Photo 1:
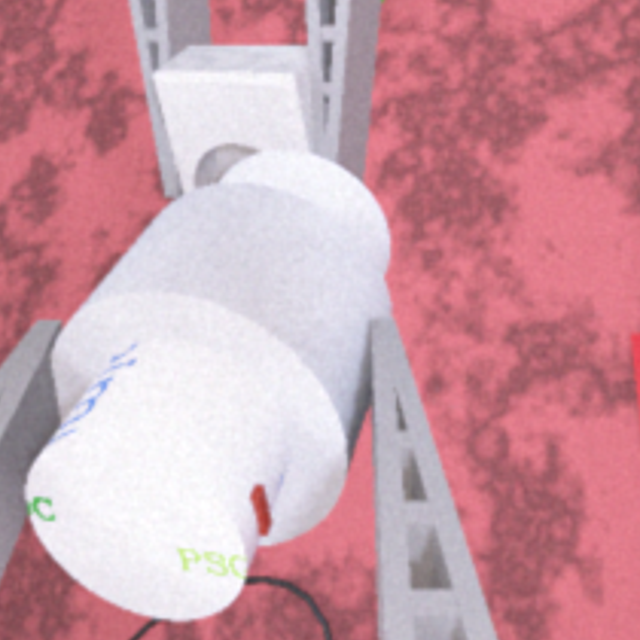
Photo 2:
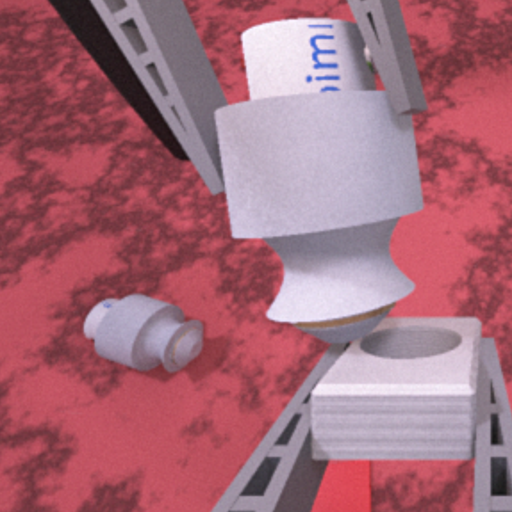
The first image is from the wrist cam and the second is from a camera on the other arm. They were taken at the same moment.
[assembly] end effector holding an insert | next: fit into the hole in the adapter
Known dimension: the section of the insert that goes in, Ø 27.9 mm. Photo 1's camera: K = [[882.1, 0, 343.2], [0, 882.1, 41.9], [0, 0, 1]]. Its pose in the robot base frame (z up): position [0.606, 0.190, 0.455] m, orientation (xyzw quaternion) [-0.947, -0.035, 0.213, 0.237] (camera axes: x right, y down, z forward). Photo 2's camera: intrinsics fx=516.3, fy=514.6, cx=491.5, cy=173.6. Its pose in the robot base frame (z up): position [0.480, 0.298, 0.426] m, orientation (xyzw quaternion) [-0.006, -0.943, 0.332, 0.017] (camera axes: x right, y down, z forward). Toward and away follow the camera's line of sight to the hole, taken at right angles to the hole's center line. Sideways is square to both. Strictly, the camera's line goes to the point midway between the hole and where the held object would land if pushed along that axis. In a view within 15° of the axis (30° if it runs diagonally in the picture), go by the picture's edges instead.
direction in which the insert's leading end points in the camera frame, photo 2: [0.12, 0.99, 0.04]
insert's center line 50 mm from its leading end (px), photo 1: (227, 361)
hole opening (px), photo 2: (411, 340)
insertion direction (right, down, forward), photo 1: [0.37, -0.39, 0.84]
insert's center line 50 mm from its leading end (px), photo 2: (324, 159)
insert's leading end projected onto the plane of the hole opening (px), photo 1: (315, 203)
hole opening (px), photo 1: (247, 197)
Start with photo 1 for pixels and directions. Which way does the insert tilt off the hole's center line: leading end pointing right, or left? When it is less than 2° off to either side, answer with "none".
left
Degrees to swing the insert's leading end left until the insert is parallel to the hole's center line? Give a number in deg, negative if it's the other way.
-4
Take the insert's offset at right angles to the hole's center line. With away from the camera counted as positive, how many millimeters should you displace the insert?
11.8 mm
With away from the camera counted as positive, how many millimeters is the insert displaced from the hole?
-11.8 mm
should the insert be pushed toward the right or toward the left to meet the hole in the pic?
toward the left
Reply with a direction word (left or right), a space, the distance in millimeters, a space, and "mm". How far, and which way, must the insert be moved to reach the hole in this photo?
left 13.2 mm
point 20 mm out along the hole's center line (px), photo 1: (203, 247)
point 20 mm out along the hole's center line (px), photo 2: (411, 270)
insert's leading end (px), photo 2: (348, 334)
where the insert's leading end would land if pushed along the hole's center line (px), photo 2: (348, 340)
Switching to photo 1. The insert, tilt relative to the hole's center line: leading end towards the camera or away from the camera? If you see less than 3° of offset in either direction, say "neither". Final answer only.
away
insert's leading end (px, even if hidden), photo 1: (313, 207)
